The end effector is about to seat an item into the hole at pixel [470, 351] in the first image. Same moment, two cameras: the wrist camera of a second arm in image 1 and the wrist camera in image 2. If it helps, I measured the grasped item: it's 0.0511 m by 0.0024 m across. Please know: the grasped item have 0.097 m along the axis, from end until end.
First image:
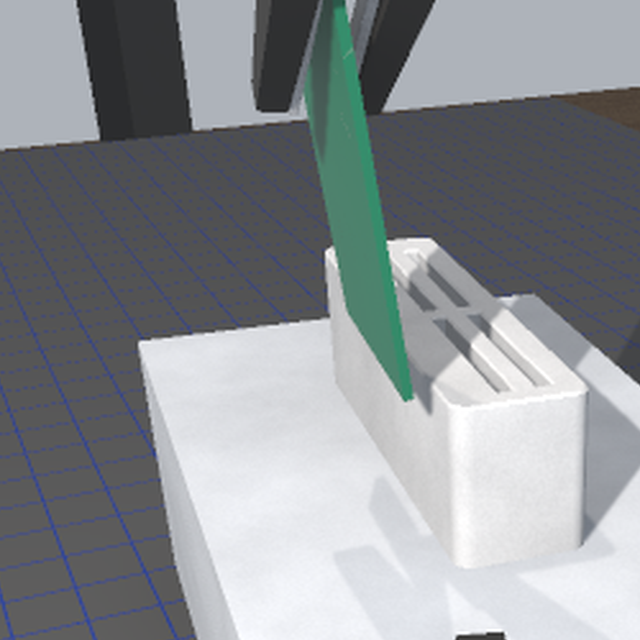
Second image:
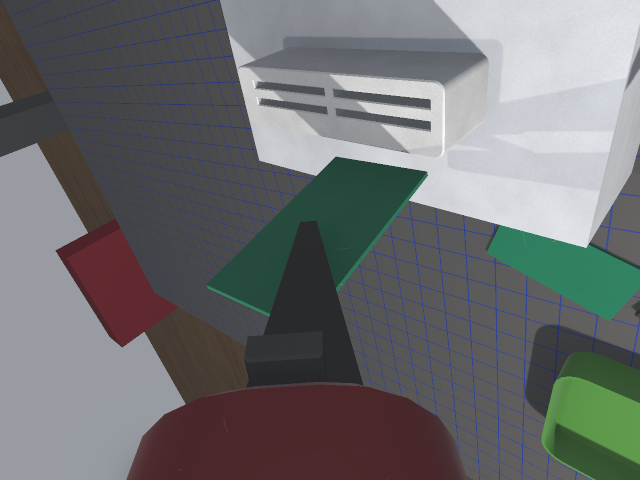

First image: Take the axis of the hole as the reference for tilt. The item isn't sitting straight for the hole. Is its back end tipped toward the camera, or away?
Toward
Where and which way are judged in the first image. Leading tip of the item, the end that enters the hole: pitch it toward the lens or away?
Toward the lens
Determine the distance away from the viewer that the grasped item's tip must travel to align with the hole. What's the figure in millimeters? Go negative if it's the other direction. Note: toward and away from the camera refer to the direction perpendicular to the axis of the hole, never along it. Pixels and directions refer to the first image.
6.0
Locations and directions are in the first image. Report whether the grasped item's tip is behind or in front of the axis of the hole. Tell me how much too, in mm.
In front, 6.0 mm
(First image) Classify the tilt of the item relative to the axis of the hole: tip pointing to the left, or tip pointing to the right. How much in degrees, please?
Right, 6°
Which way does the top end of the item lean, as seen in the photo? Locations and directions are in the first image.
Left
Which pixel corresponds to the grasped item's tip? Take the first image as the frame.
[378, 353]
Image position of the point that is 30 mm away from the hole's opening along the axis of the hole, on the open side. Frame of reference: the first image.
[467, 225]
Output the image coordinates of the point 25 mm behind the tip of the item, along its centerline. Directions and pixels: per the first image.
[359, 253]
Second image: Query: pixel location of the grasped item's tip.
[379, 165]
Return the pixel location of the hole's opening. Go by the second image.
[378, 118]
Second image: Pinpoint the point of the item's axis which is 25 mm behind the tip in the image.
[352, 195]
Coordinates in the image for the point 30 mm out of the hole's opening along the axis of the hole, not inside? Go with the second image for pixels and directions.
[338, 144]
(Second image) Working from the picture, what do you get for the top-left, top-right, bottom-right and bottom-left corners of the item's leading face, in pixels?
[336, 156], [427, 171], [428, 175], [337, 160]
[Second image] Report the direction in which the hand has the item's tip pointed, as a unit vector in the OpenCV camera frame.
[0.56, -0.64, 0.53]
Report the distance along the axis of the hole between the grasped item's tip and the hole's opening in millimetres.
2.3 mm
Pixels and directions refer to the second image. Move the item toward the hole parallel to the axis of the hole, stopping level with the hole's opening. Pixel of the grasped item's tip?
[381, 163]
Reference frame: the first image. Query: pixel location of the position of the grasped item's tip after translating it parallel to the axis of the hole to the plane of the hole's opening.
[379, 362]
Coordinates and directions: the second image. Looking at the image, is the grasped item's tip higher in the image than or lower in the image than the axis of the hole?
Lower
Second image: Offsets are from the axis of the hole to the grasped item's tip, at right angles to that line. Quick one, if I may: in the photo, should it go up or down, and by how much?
Up, 18.3 mm
